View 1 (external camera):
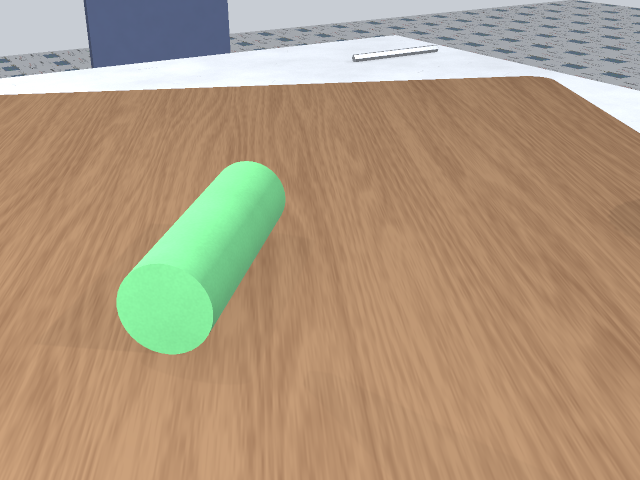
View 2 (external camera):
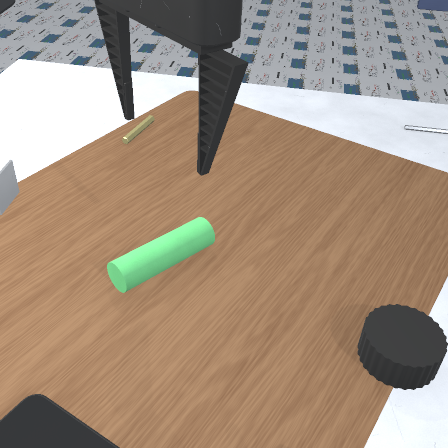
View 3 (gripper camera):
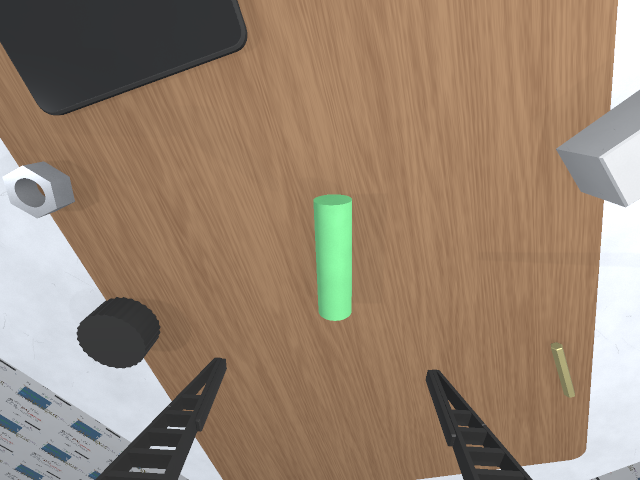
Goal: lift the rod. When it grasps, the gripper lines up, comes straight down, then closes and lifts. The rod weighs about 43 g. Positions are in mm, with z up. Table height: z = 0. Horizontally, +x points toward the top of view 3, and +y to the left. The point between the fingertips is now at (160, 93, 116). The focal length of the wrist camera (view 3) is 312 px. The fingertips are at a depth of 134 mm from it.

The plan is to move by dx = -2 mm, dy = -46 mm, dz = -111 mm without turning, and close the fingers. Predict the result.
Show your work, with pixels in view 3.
Open fingertips: (332, 254) and (446, 260)
Their height above the table: 4 mm
Way in: a finger hits the rod at (331, 265).
Answer: A finger hits the rod on the way in.

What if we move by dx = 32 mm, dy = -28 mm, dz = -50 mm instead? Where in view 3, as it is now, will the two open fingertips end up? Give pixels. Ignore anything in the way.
(299, 248) and (461, 256)

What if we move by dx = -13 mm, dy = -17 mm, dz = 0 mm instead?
(268, 386) and (461, 397)

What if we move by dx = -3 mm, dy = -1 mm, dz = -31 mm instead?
(248, 323) and (411, 332)

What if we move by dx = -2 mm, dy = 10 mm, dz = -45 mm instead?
(234, 305) and (386, 313)

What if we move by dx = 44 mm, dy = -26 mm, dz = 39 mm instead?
(257, 351) and (592, 369)

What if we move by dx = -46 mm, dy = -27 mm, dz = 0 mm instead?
(293, 436) and (470, 446)

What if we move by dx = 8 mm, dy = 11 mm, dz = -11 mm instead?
(207, 331) and (396, 341)
